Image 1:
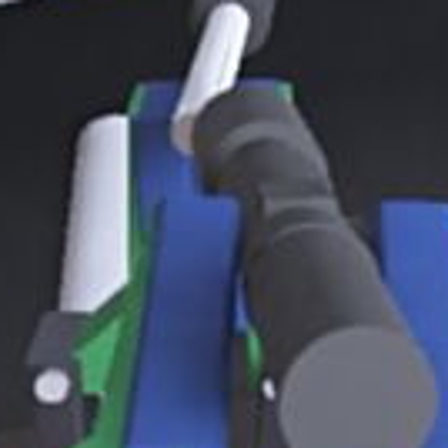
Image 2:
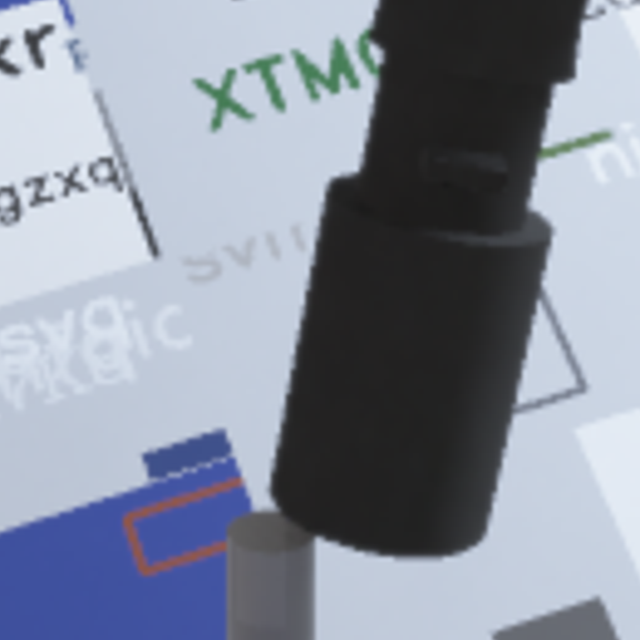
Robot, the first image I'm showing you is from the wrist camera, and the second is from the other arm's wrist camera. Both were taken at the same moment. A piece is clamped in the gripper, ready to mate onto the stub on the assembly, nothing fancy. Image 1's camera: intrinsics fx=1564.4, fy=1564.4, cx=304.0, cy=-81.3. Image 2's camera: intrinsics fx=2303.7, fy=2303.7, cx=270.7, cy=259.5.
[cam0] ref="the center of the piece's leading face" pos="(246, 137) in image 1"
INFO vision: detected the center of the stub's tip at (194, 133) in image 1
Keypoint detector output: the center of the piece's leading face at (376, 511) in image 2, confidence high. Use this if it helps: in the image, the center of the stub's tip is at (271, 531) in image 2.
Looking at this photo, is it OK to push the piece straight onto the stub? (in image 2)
No. Swing the piece's tail end 10° to the left and 5° nearer to the camera, pivoting on its leading end. Move the piece 7.1 mm to the left. Then guide it straight on.
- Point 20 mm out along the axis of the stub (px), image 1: (177, 188)
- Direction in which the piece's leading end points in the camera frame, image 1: [-0.14, -0.11, 0.98]
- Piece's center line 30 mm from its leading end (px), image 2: (466, 78)
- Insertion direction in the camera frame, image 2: [0.00, 0.93, 0.37]
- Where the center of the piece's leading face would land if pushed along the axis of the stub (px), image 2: (376, 532)
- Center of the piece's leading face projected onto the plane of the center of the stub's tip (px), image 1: (247, 133)
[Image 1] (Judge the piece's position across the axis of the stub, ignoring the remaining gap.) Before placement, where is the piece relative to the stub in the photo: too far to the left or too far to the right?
It's too far to the right.
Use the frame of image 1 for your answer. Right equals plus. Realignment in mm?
-6.8 mm
